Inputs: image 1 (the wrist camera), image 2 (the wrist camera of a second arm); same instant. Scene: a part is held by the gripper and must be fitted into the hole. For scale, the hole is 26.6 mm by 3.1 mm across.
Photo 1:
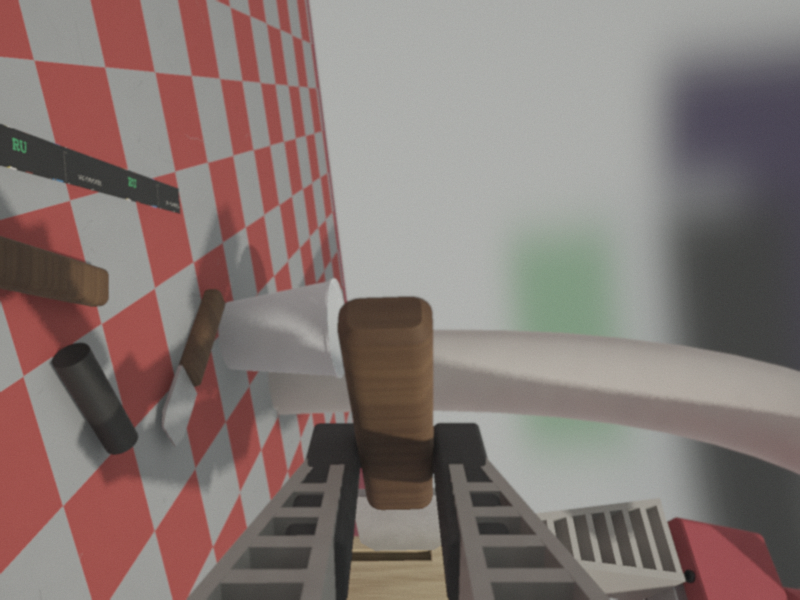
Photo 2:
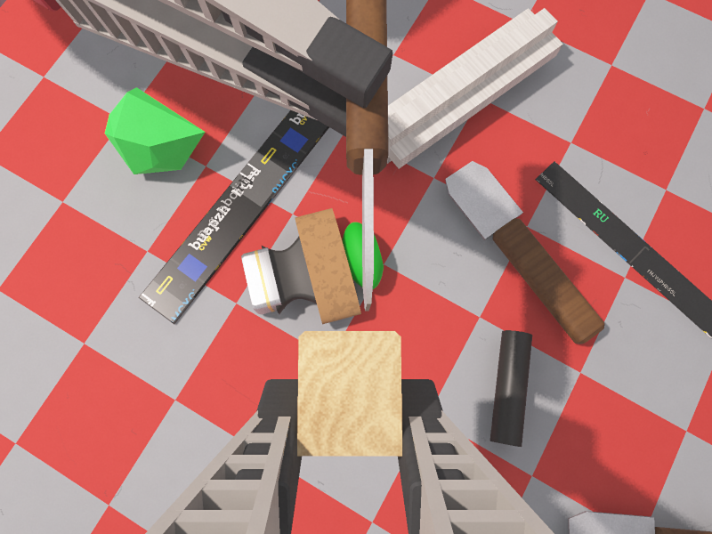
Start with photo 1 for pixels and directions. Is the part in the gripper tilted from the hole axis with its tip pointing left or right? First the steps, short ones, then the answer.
Tip at (404,548)
50 mm back along its center line: (398,472)
If it were straight, that would be at (406,472)
The difference has a component of 8.0 px left
At about 4.05 px/mm, that's 8.0 / 4.05 = 2.0 mm
Its back end leans asin(2.0 / 50) = 2° that way, so its tip points right
So: Right

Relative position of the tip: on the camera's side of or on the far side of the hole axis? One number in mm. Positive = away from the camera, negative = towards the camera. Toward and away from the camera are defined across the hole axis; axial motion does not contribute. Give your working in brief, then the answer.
Photo 1: tip at (404,548), hole at (388,555)
Photo 2: tip at (367,307), hole at (368,332)
Let g be the gap along the axis, d the offset away from photo 1's camera, and s the offset to the right in photo 1
s ≈ 5.0 mm
In photo 1 it looks 1.7 mm out along the axis: 0.34 g + 0.94 d - 0.03 s = 1.7
In photo 2 it looks 6.5 mm out along the axis: 1.0 g + 0.01 s = 6.5
Solving: g = 6.4 mm, d = -0.4 mm
So: -0.4
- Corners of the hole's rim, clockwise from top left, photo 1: (346,550), (430,550), (431,560), (346,560)
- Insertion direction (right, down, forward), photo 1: [0.01, 0.67, 0.74]
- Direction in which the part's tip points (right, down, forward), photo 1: [0.05, 0.67, 0.74]
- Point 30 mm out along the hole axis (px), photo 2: (368,224)
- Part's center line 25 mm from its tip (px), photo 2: (367,216)
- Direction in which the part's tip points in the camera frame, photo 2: [0.00, 0.99, -0.17]
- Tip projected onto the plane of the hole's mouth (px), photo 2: (368,332)
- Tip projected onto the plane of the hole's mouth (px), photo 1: (404,556)

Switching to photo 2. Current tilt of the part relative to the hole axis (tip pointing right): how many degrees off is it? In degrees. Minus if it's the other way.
0

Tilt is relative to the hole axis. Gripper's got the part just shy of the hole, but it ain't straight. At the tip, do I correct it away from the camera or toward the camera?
Away

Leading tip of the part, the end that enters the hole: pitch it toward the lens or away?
Away
